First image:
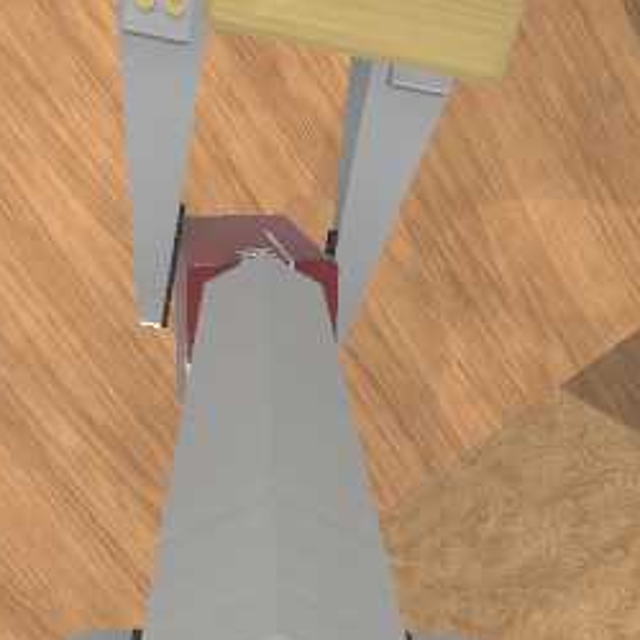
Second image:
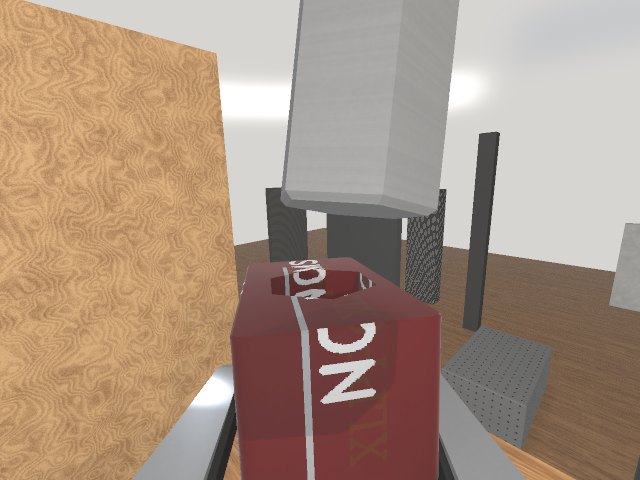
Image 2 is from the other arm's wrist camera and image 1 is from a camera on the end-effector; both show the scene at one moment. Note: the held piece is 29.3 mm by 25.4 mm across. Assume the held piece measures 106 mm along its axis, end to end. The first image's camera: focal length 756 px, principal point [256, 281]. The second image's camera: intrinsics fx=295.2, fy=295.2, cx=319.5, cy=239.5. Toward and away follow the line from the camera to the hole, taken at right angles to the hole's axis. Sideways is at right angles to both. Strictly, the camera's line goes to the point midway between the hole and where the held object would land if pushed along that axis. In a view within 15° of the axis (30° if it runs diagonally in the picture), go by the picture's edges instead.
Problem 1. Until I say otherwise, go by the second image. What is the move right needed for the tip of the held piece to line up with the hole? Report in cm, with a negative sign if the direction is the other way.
-0.71
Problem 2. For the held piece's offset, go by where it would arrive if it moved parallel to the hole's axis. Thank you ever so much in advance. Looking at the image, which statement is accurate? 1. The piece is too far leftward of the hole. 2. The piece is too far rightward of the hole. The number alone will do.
2
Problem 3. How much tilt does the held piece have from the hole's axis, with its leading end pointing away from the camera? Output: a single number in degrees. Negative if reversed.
-7
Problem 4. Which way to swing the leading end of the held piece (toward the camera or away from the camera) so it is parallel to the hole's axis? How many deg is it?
7° away
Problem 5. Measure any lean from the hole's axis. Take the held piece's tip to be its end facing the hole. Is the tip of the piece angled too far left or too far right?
Too far left
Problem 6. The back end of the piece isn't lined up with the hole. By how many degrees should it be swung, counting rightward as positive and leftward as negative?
-7°
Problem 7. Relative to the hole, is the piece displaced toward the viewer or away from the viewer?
Toward the viewer
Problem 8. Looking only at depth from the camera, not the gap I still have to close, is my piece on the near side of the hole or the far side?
It's on the near side.
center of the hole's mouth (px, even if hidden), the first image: [258, 374]
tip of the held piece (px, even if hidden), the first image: [262, 313]
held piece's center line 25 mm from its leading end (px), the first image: [263, 364]
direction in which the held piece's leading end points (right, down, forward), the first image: [0.00, -0.35, 0.94]
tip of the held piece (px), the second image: [351, 210]
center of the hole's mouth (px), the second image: [320, 281]
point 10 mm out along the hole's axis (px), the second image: [319, 244]
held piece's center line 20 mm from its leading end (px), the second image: [362, 101]
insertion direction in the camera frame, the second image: [0.03, 0.99, 0.13]
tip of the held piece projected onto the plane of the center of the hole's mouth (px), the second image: [353, 310]
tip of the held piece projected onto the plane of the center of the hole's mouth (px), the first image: [249, 289]
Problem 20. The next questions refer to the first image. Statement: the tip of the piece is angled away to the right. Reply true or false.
true
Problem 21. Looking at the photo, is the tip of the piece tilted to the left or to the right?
To the right.
